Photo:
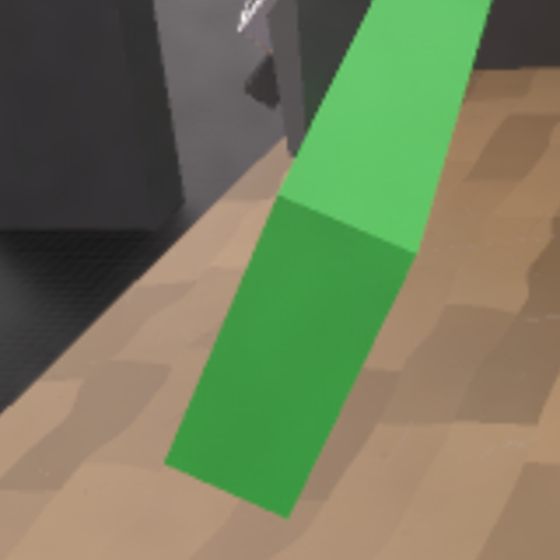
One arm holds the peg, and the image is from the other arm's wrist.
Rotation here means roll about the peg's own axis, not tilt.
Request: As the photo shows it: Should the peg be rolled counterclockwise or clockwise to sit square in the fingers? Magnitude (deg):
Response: clockwise, 14°
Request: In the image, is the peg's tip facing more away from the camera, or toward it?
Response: toward
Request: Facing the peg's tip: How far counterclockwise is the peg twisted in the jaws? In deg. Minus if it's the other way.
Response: +14
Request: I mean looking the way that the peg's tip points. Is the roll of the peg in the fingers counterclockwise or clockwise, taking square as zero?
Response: clockwise
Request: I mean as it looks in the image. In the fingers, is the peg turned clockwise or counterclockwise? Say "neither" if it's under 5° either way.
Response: counterclockwise
